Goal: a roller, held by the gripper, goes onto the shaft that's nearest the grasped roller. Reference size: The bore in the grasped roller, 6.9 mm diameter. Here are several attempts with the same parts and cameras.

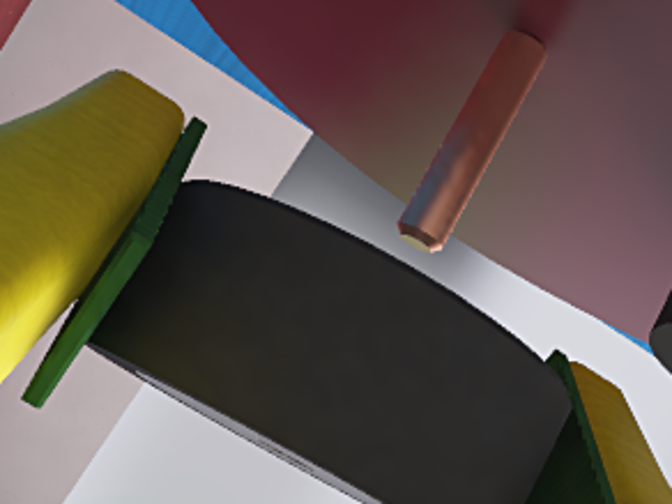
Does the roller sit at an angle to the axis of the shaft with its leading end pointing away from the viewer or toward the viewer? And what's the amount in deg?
0.0 degrees
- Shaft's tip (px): (415, 243)

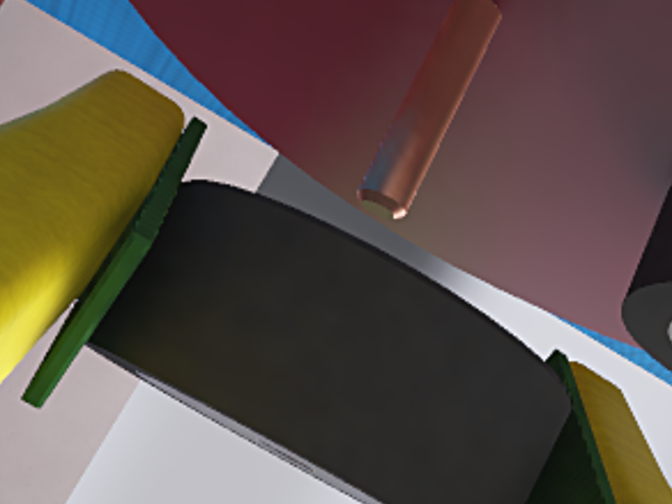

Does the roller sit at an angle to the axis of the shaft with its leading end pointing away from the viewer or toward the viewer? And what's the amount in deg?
4.0 degrees toward
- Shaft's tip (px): (377, 210)

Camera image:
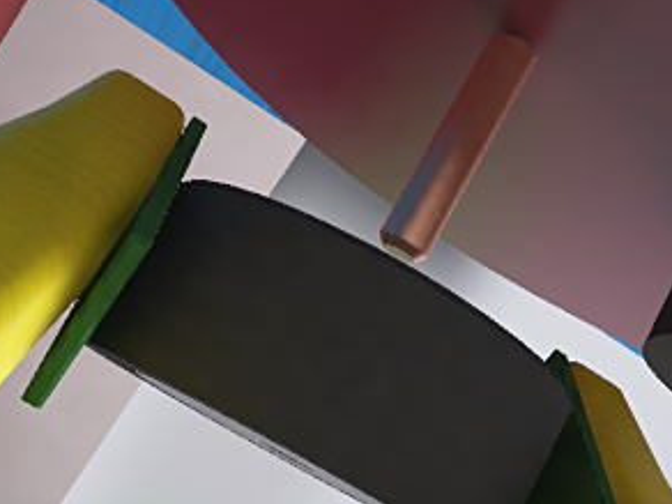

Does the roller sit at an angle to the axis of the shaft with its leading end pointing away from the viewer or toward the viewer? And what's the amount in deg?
0.0 degrees
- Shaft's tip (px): (397, 253)

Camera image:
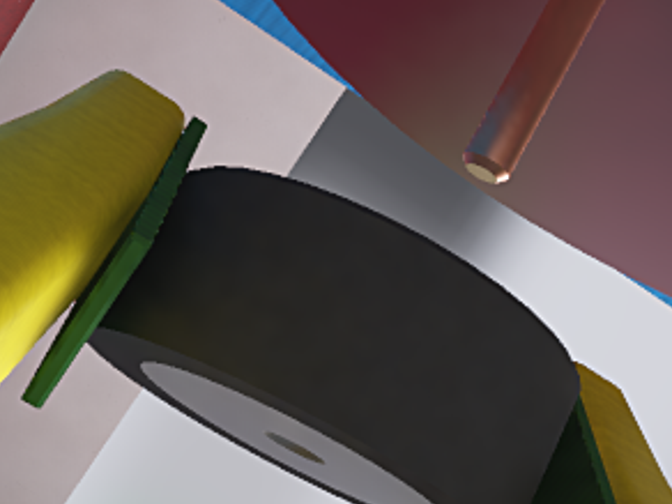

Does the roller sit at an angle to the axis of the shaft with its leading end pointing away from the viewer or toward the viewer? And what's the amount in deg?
5.0 degrees away
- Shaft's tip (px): (481, 173)

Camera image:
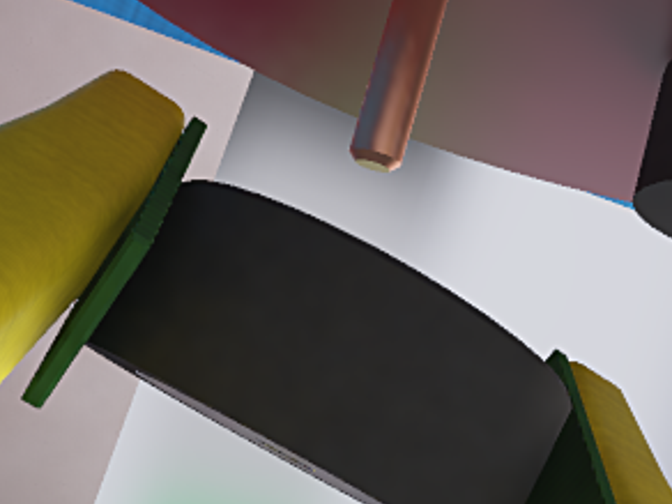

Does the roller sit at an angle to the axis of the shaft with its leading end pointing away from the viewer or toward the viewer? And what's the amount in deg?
4.3 degrees away
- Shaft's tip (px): (372, 166)

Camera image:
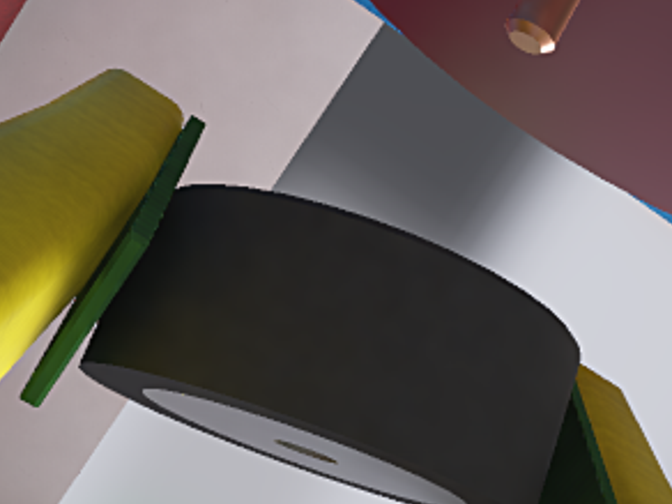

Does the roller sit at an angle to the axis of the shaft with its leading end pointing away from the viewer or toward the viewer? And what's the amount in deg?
3.3 degrees away
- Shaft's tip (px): (525, 42)

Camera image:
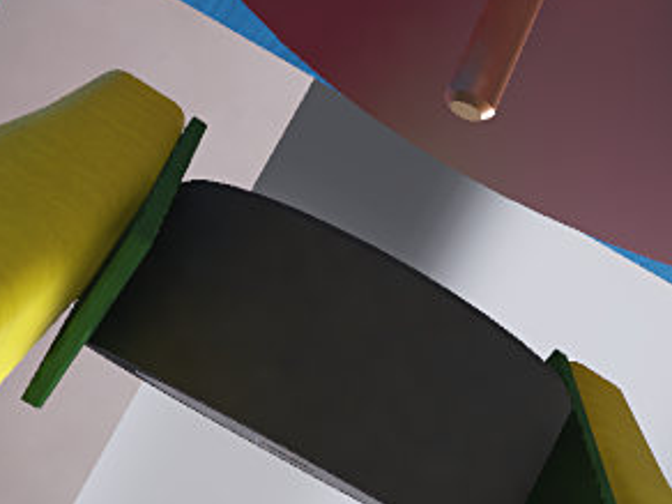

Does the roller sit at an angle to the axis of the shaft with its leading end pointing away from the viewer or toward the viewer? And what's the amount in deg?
2.5 degrees toward
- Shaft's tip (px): (465, 111)
